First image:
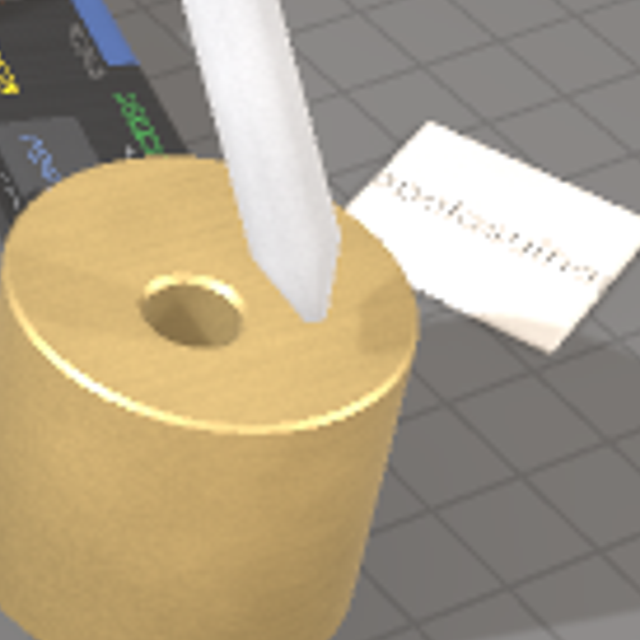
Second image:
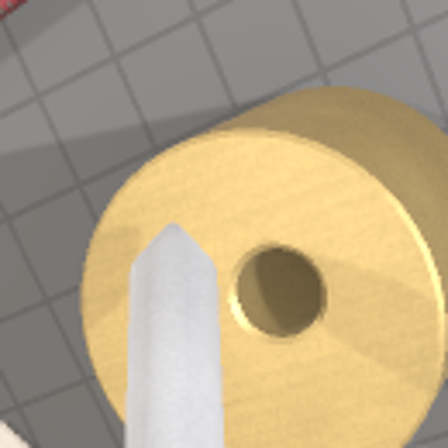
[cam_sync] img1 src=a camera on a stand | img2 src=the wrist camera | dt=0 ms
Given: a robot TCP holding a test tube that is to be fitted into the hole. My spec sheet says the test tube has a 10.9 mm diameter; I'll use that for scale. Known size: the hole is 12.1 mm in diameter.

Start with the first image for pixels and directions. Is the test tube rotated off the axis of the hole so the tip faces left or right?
Right
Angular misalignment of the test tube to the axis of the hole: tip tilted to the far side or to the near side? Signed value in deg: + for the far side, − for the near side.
-16
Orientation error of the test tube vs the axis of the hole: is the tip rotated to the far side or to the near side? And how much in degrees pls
16° to the near side
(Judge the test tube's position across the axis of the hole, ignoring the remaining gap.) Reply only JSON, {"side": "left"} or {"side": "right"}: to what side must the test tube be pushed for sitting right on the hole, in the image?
{"side": "left"}
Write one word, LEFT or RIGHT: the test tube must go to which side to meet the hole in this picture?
LEFT
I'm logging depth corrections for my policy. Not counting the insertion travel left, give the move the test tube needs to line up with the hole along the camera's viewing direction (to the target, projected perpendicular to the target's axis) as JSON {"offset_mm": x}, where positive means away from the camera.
{"offset_mm": 4.5}
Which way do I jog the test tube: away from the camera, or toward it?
away
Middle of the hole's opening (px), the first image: (194, 310)
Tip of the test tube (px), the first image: (315, 318)
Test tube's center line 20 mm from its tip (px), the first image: (275, 169)
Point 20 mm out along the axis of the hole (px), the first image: (218, 190)
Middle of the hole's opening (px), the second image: (277, 295)
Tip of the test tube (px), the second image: (173, 231)
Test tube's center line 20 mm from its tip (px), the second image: (174, 330)
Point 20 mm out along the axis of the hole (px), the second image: (233, 336)
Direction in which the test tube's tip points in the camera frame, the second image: [-0.05, -0.76, 0.65]
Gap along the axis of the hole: 7.2 mm
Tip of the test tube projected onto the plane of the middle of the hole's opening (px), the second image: (191, 220)
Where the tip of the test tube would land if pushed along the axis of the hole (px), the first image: (305, 361)
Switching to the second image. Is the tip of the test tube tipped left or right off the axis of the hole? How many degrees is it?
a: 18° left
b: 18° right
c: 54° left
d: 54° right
a
